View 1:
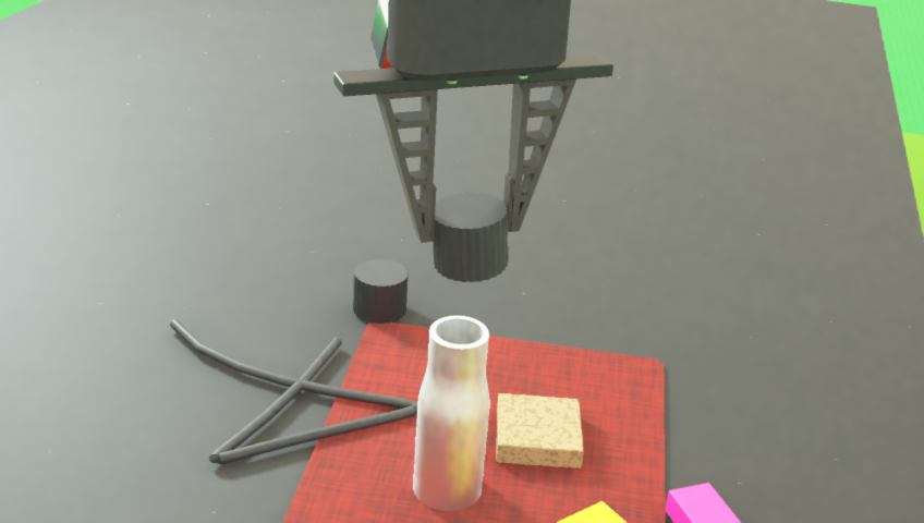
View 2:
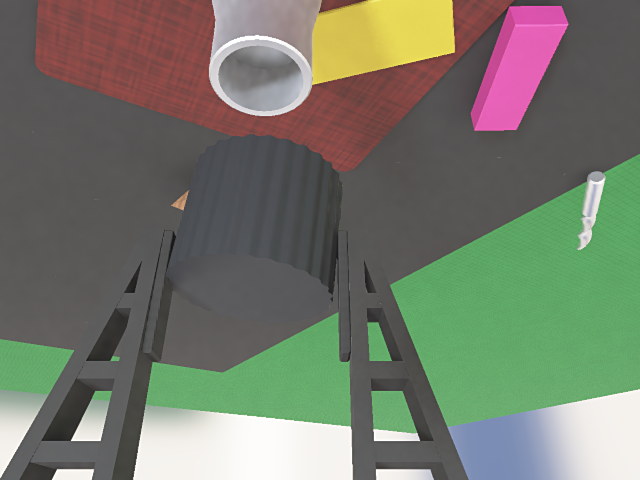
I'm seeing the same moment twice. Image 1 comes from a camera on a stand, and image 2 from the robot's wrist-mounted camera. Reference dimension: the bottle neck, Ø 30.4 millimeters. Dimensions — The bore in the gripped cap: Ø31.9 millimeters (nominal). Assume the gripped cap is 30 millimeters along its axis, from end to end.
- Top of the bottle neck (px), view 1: (459, 331)
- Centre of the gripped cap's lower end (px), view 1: (471, 262)
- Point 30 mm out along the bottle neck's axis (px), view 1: (463, 280)
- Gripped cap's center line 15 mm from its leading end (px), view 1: (470, 236)
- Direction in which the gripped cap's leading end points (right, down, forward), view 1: [0.03, 0.86, 0.52]
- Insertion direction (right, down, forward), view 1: [-0.07, 0.87, 0.48]
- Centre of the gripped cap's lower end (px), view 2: (269, 184)
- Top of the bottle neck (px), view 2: (261, 80)
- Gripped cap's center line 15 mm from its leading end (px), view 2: (260, 235)
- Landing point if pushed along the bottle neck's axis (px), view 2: (274, 75)
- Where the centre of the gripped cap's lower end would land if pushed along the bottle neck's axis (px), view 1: (465, 328)

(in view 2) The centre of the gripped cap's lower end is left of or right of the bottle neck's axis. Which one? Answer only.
Right

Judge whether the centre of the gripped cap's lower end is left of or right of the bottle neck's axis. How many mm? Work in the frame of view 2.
3.8 mm right

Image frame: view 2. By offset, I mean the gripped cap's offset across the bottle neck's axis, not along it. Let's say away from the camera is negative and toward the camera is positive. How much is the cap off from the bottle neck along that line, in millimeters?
+2.6 mm

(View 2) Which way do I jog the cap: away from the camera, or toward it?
away

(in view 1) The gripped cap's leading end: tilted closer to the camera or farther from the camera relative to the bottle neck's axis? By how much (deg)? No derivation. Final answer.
2° farther

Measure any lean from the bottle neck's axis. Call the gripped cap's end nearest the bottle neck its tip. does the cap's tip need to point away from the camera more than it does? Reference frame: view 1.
no
